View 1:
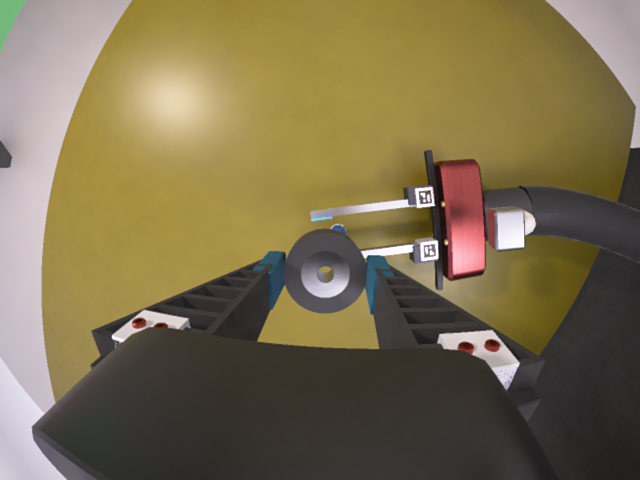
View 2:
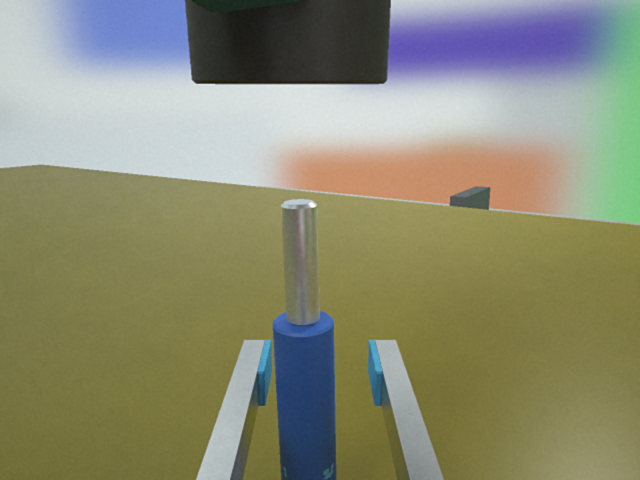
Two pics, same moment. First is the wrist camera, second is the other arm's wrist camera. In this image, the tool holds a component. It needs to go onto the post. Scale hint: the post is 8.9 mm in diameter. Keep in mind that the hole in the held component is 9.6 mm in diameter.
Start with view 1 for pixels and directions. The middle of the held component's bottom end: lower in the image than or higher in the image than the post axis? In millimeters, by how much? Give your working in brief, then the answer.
Leading end at (324, 265), post at (337, 251)
Gap along the axis ≈ 27.9 mm
Pushed straight on, it lands at (326, 254)
Its miss has a component of 3.3 px toward the bottom of the picture
Scale that way ≈ 1.34 px/mm
Offset = 3.3 / 1.34 = 2.5 mm
Answer: Lower, 2.5 mm
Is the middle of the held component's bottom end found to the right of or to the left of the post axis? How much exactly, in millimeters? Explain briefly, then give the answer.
Leading end at (324, 265), post at (337, 251)
Gap along the axis ≈ 27.9 mm
Pushed straight on, it lands at (326, 254)
Its miss has a component of 11.0 px to the left
Scale that way ≈ 1.37 px/mm
Offset = 11.0 / 1.37 = 8.0 mm
Answer: Left, 8.0 mm
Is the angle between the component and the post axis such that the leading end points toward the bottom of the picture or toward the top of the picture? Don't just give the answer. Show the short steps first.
Leading end at (324, 265)
20 mm back along its center line: (325, 274)
If it were straight, that would be at (322, 275)
The difference has a component of 1.2 px toward the top of the picture
At about 1.7 px/mm, that's 1.2 / 1.7 = 0.7 mm
Its rear end leans asin(0.7 / 20) = 2° that way, so its leading end points toward the bottom of the picture
Answer: Down
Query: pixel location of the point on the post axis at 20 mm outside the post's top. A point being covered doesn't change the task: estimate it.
(337, 258)
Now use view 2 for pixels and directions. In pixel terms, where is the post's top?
(298, 201)
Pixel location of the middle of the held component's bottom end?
(290, 83)
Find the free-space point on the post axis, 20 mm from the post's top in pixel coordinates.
(295, 116)
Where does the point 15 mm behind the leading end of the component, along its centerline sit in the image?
(289, 15)
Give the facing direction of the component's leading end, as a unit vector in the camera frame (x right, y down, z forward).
[0.00, 0.94, 0.34]
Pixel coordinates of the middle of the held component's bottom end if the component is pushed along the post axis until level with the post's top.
(295, 196)
